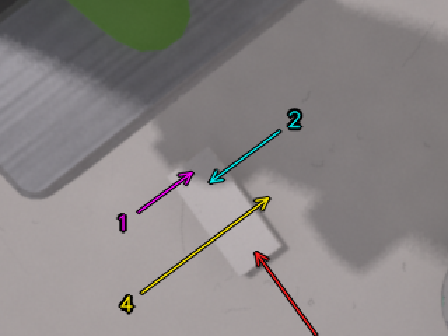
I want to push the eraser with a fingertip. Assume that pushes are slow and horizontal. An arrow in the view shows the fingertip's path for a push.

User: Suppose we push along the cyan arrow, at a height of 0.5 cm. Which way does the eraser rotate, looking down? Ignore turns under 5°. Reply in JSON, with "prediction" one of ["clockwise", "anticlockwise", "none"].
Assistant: {"prediction": "anticlockwise"}
